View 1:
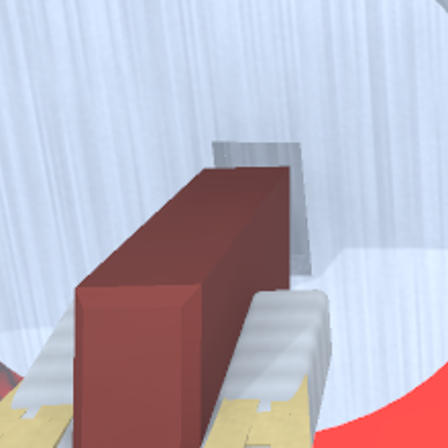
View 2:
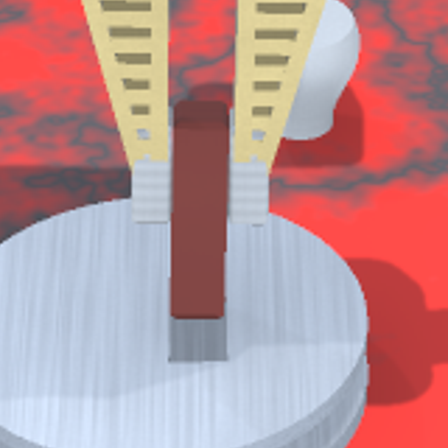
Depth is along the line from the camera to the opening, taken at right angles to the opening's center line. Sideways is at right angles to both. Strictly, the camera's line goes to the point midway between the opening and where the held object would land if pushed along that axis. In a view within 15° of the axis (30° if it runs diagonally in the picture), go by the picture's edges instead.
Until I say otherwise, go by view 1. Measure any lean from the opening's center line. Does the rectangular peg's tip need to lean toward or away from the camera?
It needs to lean toward the camera.
